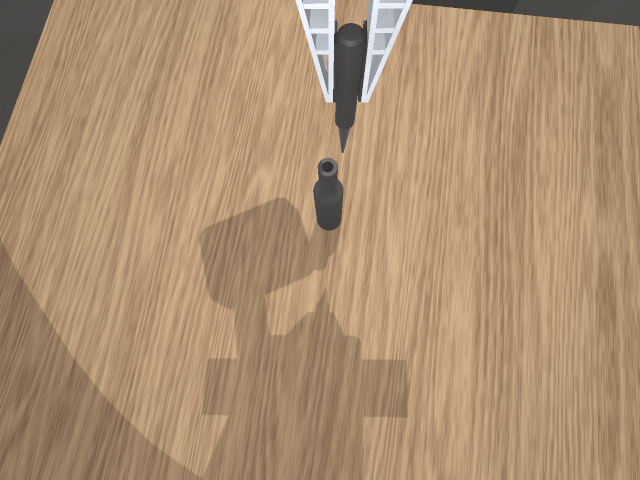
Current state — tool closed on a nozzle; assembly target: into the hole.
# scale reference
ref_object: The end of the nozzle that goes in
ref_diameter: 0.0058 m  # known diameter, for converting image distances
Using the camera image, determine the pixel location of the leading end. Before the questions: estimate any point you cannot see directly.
(342,151)
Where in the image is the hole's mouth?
(327,166)
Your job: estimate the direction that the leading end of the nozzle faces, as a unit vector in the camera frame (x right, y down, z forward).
[0.02, 0.23, 0.97]
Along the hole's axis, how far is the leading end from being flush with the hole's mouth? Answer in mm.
28.9 mm
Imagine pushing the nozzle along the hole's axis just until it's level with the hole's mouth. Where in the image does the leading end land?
(341,176)
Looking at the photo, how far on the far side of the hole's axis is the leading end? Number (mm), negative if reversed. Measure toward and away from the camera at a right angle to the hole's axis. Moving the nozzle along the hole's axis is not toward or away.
-5.4
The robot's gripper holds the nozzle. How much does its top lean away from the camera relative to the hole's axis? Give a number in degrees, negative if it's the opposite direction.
0
